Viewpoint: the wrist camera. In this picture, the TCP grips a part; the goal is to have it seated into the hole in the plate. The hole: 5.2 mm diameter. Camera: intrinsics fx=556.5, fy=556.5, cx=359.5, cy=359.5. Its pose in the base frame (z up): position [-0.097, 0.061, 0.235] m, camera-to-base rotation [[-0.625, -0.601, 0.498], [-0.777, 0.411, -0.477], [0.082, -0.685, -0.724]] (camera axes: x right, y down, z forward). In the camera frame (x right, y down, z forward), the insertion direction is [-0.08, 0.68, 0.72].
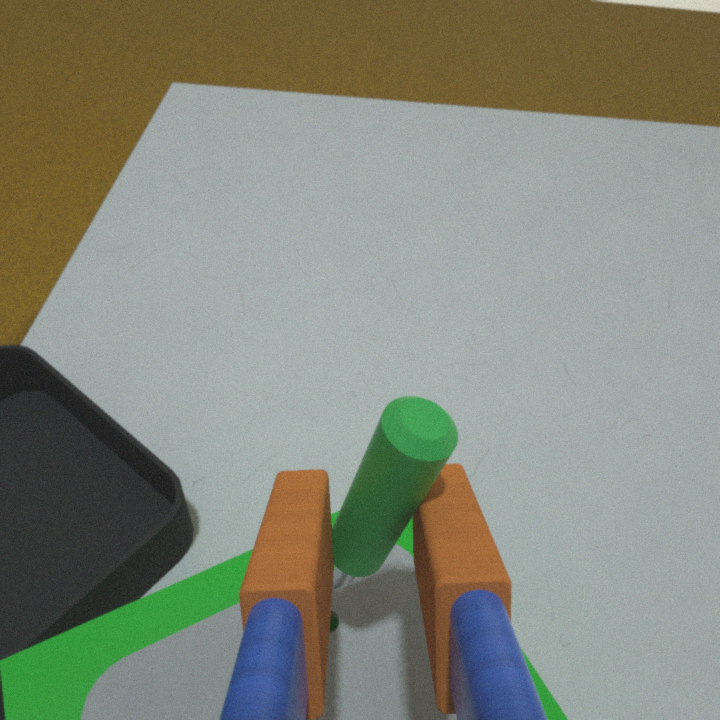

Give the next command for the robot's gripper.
Tilt the part's tail end 9° left and 2° towards the camera, pivoting on its tip. Move the part 0.8 mm left. Then slide it straight in.
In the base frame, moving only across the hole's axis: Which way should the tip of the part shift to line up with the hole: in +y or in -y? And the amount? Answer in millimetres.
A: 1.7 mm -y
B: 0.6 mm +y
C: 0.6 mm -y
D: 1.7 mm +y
B
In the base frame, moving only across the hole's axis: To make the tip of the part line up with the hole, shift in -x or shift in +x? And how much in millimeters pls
+x, 0.5 mm
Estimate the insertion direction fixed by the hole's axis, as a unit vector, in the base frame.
[0.00, 0.00, -1.00]
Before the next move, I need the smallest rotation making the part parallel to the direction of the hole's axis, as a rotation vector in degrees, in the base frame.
[-8, 5, 0]
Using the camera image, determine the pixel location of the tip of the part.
(336, 586)
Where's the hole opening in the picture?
(328, 621)
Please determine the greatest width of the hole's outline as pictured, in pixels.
23 px
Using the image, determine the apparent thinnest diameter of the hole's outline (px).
22 px
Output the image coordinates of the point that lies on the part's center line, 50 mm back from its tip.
(409, 447)
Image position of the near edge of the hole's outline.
(326, 632)
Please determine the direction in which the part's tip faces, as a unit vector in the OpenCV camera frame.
[-0.24, 0.68, 0.69]
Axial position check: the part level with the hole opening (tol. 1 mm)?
No
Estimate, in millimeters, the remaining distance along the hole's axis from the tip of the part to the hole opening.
20.7 mm
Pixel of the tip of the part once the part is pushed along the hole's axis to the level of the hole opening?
(331, 621)
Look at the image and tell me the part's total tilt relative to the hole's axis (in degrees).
9°
